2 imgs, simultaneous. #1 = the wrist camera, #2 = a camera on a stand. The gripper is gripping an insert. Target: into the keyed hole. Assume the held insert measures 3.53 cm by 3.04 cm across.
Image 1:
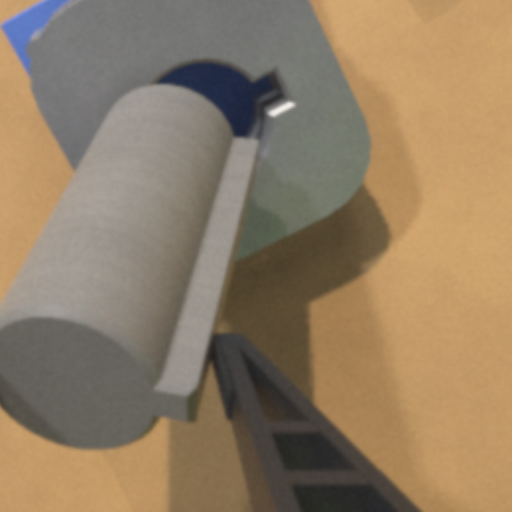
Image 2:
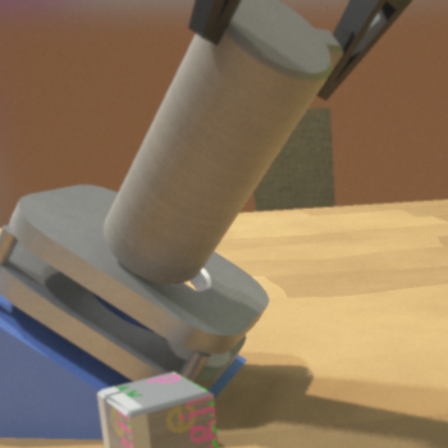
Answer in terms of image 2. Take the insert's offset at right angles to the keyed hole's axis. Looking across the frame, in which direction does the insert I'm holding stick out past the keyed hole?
To the left.
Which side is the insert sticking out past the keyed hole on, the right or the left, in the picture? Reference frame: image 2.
left
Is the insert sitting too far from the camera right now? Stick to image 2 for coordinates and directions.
No
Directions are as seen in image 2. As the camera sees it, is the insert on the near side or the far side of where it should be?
the near side
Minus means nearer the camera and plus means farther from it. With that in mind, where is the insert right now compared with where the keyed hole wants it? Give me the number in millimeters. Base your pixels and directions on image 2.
-7.5 mm
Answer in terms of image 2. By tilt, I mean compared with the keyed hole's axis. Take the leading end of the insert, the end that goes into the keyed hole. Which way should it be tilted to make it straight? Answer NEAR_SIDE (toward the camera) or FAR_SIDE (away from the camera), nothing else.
NEAR_SIDE
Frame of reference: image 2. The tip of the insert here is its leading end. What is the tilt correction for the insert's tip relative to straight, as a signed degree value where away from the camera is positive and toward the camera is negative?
-23°
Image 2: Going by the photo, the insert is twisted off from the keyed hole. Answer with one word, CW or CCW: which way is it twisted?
CW
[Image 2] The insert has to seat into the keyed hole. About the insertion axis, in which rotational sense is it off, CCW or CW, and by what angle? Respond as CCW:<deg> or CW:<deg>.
CW:29
